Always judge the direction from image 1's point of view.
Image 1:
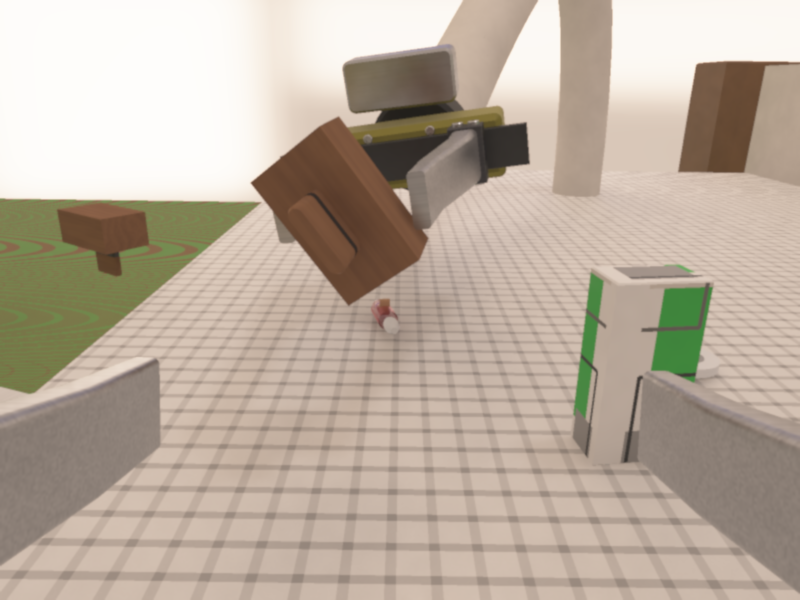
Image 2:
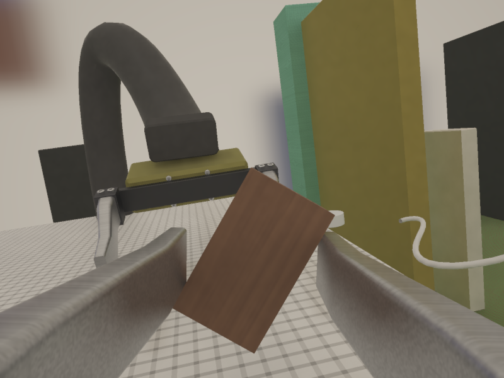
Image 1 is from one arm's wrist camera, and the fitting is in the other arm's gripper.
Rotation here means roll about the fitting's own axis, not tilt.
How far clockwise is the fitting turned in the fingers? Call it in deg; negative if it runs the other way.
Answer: -28.0
